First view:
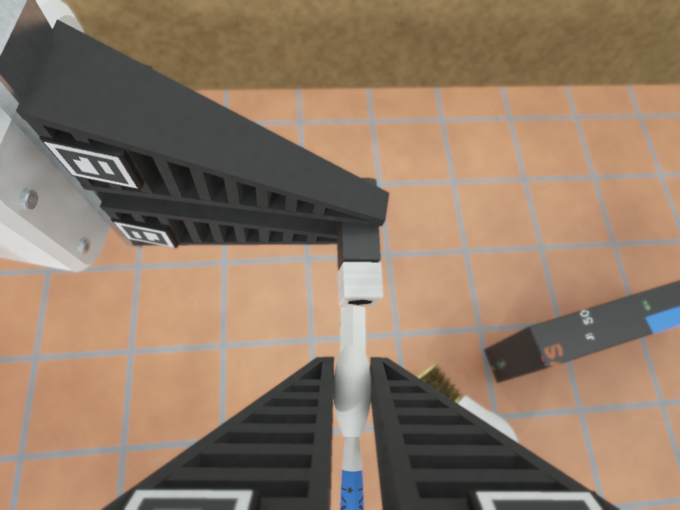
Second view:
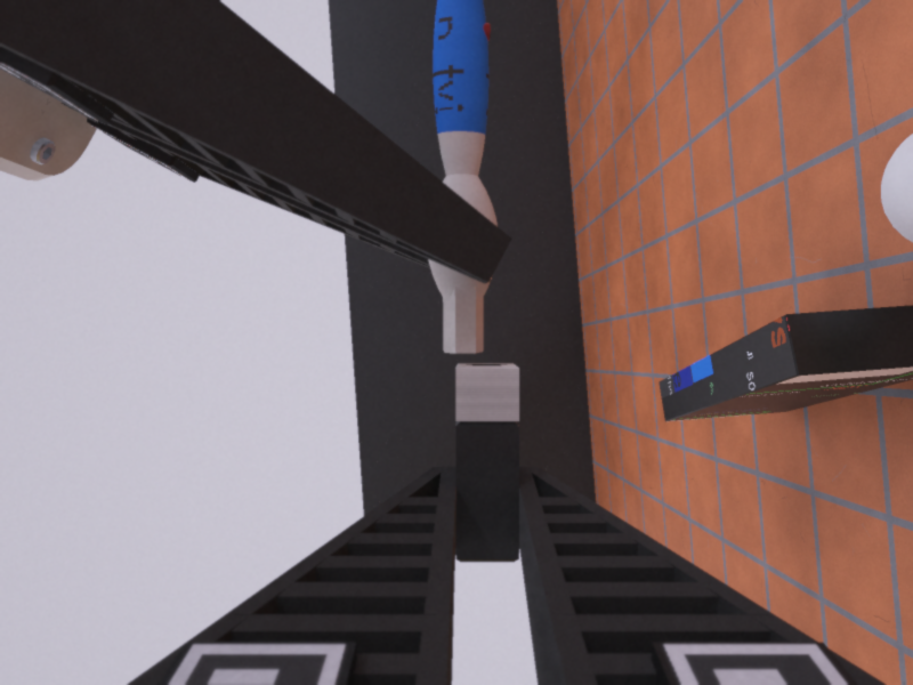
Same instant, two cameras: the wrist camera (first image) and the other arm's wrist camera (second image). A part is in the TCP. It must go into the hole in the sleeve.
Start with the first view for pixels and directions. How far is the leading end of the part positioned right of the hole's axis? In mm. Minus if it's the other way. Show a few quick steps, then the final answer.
Tip at (352, 308), hole at (360, 302)
Gap along the axis ≈ 2.5 mm
Pushed straight in, it lands at (352, 299)
Its miss has a component of 7.5 px left
Scale that way ≈ 3.73 px/mm
Offset = 7.5 / 3.73 = 2.0 mm
Answer: -2.0
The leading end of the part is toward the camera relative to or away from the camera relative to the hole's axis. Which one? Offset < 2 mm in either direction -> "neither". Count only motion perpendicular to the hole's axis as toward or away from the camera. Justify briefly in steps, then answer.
The first view: tip at (352, 308), hole at (360, 302)
The second view: tip at (463, 352), hole at (486, 365)
Let g be the gap along the axis, d the offset away from the first view's camera, and s the offset to the right in the first view
s ≈ -2.0 mm
In the first view it looks 1.5 mm out along the axis: 0.98 g + 0.19 d = 1.5
In the second view it looks -4.1 mm across the axis (right is positive): 0.98 d - 0.21 s = -4.1
Solving: g = 2.4 mm, d = -4.6 mm
Answer: Toward
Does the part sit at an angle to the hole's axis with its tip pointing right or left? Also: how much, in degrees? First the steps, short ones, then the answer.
Tip at (352, 308)
30 mm back along its center line: (352, 430)
If it were straight, that would be at (357, 430)
The difference has a component of 4.8 px left
At about 4.11 px/mm, that's 4.8 / 4.11 = 1.2 mm
Its tail end leans asin(1.2 / 30) = 2° that way, so its tip points right
Answer: Right, 2°
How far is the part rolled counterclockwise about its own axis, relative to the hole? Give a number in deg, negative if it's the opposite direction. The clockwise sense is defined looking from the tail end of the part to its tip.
7
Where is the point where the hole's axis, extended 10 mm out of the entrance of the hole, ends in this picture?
(361, 339)
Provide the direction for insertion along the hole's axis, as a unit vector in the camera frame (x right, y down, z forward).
[-0.03, -0.96, 0.29]
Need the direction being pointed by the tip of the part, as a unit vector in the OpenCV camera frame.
[0.01, -0.95, 0.31]
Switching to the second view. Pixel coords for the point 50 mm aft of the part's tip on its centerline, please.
(461, 69)
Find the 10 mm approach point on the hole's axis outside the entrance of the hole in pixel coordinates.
(486, 310)
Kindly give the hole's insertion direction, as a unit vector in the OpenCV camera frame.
[0.00, 1.00, 0.01]
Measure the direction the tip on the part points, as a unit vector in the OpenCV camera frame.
[0.01, 1.00, 0.06]
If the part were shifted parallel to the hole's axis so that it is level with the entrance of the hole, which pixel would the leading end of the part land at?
(463, 365)
